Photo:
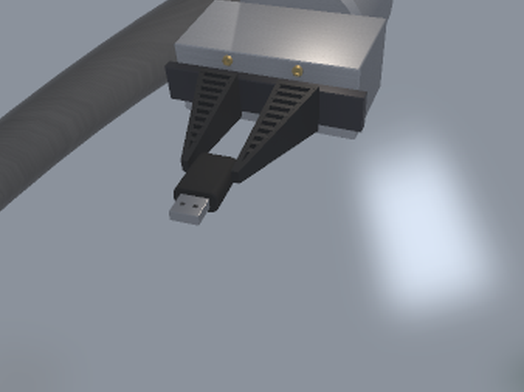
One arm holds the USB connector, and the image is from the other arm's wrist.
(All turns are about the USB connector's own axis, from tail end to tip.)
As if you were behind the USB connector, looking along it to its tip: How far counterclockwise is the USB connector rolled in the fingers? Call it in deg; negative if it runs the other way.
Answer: +1.4
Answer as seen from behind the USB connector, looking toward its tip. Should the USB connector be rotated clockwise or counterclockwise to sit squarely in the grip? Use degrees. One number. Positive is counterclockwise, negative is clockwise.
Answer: -1.4
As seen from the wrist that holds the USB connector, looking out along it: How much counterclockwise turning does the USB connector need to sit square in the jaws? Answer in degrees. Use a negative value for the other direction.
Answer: -1.4
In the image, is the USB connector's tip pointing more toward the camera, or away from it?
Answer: Toward
